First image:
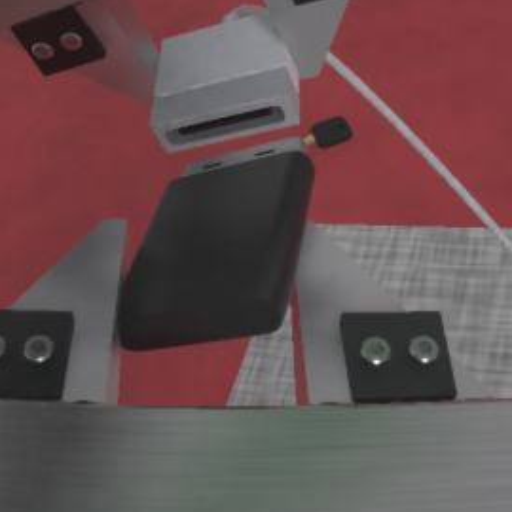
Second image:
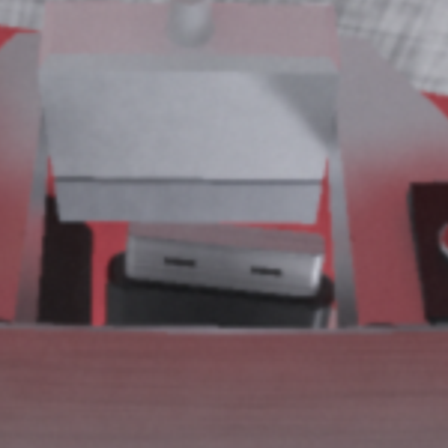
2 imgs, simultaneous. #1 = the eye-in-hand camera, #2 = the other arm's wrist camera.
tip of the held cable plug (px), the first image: (245, 158)
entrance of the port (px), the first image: (224, 126)
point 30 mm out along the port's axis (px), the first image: (217, 233)
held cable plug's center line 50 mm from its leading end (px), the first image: (191, 325)
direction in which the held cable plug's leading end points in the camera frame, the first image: [0.22, -0.63, 0.75]
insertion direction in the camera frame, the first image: [0.06, -0.81, 0.58]
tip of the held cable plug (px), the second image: (226, 234)
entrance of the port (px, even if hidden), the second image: (187, 191)
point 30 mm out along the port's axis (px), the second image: (186, 298)
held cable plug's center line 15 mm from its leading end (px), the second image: (217, 309)
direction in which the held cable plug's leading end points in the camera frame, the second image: [0.07, -0.83, -0.55]
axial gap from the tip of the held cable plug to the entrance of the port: 11.1 mm
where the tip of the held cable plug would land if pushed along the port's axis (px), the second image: (229, 191)
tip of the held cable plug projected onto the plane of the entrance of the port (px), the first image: (247, 121)
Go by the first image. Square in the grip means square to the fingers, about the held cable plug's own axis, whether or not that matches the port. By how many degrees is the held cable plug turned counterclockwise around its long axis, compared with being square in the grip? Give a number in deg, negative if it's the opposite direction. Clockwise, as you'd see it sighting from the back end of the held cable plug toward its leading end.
25
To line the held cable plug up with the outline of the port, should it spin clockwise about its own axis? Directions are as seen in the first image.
yes
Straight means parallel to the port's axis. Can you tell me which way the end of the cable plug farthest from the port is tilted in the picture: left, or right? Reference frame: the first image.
Left
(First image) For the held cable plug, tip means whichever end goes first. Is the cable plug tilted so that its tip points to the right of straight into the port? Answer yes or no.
yes
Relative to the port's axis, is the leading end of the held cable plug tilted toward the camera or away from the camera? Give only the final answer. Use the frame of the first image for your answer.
away
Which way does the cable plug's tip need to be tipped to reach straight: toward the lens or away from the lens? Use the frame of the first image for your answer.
Toward the lens, by 14°.
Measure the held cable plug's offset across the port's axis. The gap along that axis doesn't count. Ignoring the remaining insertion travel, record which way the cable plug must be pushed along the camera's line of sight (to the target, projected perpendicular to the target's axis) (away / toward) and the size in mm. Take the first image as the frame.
Away, 1.9 mm
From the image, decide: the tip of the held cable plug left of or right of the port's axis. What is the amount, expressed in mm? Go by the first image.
right, 5.2 mm
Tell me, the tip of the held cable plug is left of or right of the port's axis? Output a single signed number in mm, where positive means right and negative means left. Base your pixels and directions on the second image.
5.5
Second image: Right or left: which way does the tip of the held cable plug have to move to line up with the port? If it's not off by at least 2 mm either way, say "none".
left
